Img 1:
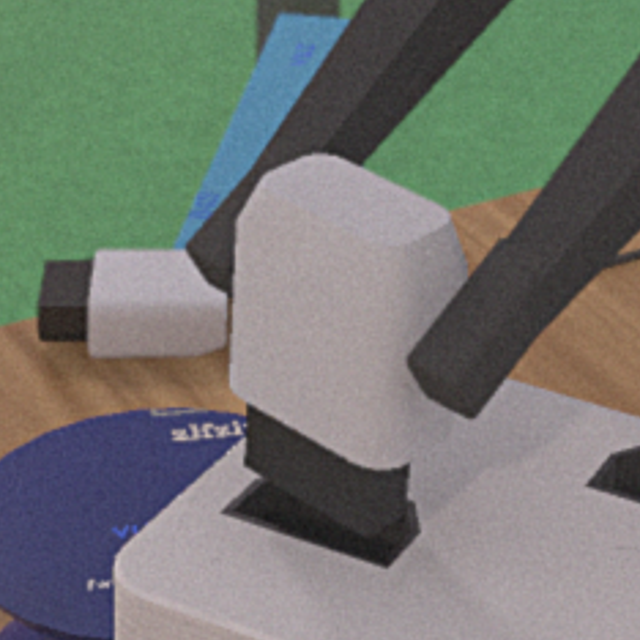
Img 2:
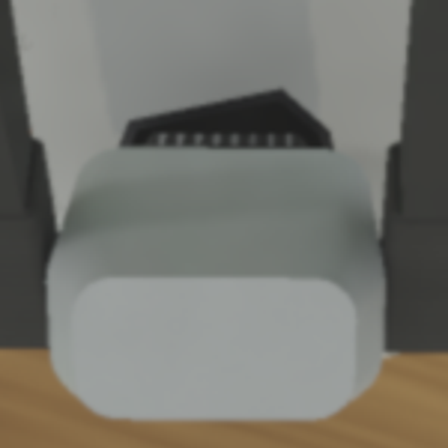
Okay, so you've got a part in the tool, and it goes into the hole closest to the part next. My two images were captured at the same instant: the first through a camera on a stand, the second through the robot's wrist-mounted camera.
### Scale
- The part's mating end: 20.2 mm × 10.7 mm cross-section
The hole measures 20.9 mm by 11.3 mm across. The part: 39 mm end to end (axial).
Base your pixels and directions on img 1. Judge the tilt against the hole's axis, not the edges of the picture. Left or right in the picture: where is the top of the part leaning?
Right

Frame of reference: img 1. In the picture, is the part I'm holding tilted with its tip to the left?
Yes

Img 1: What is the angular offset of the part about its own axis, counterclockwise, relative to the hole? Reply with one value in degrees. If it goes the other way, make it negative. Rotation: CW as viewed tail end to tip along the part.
-13

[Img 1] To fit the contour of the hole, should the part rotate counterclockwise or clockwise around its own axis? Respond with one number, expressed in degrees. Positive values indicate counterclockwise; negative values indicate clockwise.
13

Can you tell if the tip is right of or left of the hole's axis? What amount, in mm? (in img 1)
0.4 mm right

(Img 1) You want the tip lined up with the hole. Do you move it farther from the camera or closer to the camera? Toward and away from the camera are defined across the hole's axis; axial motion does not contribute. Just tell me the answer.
Farther

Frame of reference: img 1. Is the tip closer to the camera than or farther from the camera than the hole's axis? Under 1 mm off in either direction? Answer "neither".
neither
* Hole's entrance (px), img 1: [331, 511]
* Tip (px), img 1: [335, 484]
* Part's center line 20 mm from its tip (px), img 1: [344, 343]
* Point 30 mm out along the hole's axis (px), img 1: [336, 297]
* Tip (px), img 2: [226, 185]
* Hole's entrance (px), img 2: [220, 167]
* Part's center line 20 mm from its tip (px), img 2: [220, 259]
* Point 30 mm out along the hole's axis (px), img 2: [198, 283]
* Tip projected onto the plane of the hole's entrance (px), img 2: [228, 170]
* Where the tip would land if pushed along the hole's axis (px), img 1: [334, 515]

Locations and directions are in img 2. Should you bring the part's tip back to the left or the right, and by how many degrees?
The right, 2°
